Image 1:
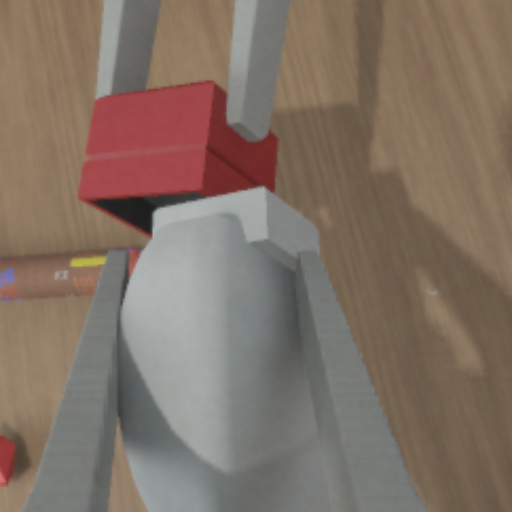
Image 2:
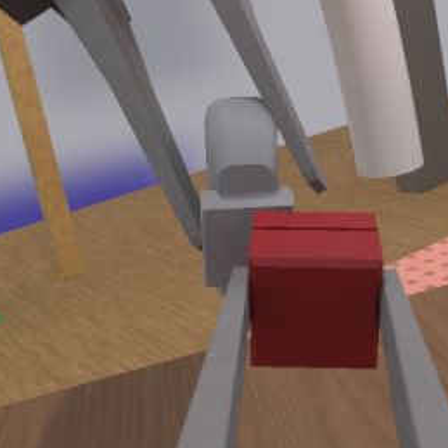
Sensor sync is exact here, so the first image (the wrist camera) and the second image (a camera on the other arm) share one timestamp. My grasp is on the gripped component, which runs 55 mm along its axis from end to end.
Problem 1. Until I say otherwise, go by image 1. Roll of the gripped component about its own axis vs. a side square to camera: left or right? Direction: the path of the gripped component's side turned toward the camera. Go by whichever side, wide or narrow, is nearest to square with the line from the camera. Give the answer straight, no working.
Left

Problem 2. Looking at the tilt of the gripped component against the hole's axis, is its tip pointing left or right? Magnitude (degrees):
7° left

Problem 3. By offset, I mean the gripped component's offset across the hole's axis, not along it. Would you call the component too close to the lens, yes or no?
Yes

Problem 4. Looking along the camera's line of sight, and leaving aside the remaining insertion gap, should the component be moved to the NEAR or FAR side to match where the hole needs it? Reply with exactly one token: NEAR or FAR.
FAR

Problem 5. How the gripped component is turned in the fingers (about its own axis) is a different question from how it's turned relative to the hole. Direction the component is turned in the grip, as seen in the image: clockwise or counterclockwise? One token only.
counterclockwise

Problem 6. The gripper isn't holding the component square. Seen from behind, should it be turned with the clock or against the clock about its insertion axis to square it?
It should be turned with the clock.

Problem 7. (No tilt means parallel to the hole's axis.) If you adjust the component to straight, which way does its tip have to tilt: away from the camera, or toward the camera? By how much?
Toward the camera, 4 degrees

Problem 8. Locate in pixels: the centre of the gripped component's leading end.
(236, 216)

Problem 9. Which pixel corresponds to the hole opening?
(175, 217)

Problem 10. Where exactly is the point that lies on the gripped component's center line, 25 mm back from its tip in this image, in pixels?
(240, 345)

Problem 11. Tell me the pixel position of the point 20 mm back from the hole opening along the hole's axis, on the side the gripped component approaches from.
(163, 312)

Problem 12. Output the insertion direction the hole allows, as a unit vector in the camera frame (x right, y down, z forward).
[0.13, -0.90, 0.41]

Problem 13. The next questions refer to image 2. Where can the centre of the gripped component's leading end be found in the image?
(248, 247)

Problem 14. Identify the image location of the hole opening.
(313, 263)

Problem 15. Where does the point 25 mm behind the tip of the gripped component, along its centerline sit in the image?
(243, 204)

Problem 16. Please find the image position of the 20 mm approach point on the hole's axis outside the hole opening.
(313, 227)

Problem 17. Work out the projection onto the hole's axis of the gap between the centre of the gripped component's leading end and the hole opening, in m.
0.0017

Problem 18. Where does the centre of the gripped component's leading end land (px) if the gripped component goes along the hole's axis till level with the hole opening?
(248, 250)

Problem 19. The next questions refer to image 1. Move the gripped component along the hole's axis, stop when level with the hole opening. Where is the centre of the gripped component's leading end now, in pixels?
(237, 207)

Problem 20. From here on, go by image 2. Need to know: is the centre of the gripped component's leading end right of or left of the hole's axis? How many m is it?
0.0169 m left

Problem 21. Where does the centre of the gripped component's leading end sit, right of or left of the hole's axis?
Left
